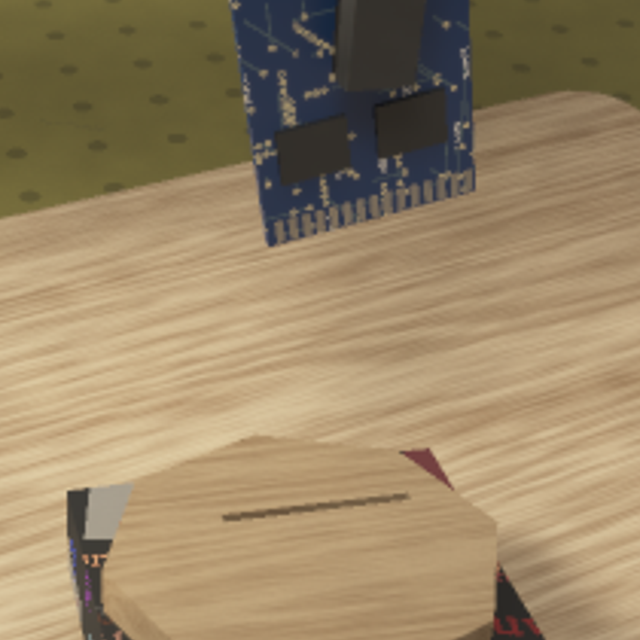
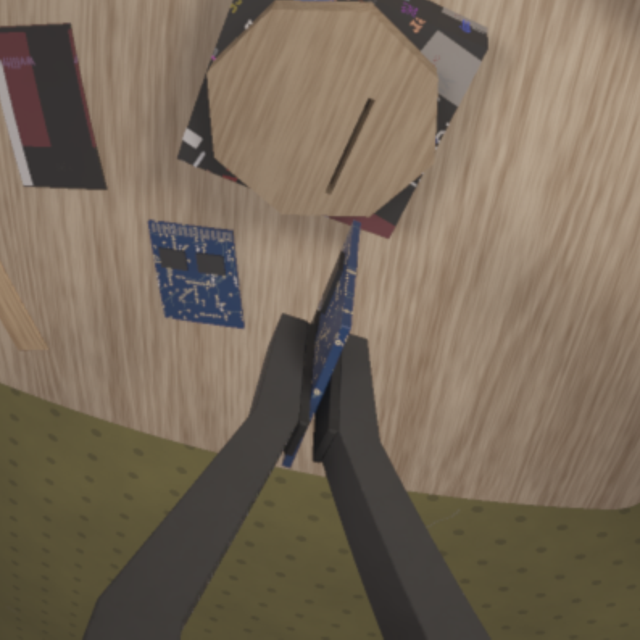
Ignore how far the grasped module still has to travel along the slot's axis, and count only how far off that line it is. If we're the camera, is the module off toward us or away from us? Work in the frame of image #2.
away from us
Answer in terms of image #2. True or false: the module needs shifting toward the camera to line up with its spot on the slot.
True
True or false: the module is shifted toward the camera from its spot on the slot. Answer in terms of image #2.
False
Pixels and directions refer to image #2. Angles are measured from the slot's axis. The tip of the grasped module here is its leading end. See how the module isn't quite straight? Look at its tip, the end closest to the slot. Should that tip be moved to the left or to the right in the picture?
Left
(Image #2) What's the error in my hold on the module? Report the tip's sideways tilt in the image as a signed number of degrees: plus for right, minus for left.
2°
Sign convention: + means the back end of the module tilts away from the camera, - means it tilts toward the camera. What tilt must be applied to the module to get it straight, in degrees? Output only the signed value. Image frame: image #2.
+12
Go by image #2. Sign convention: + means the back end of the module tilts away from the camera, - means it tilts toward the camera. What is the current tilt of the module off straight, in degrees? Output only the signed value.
-12
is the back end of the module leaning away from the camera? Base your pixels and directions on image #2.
no
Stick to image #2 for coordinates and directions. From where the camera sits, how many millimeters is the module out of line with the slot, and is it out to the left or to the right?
1 mm, to the left
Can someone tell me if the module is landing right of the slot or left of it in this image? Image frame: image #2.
It's landing left of it.
